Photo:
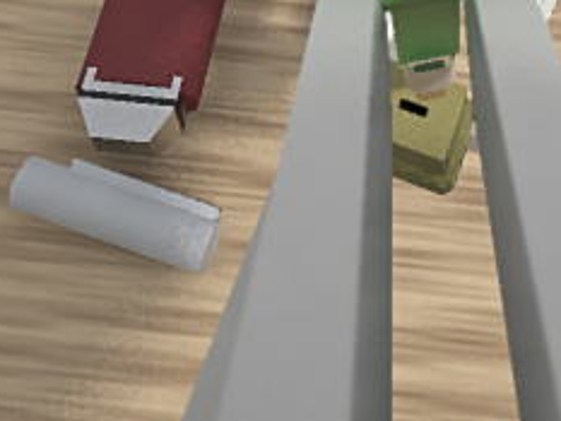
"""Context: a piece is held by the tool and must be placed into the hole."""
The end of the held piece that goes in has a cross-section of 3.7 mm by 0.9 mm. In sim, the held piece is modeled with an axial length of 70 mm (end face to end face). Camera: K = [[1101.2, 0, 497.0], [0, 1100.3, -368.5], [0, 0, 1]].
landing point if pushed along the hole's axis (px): (432, 111)
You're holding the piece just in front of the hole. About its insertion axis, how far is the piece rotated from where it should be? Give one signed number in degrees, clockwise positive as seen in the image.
-29°
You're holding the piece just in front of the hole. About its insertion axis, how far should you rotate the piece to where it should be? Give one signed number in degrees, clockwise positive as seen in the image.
+29°
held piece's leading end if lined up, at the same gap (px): (411, 92)
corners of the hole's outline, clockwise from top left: (401, 97), (429, 107), (425, 118), (397, 107)
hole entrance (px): (413, 107)
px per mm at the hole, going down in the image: 7.6
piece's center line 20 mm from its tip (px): (428, 61)
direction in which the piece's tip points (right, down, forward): [-0.03, 0.56, 0.83]
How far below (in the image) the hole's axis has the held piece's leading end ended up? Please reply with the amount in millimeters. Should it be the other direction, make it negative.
0.4
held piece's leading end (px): (431, 96)
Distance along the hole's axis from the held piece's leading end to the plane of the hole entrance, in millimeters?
Hard to tell from nearly end-on: roughly 0 to 14 mm. A look from the side would help.
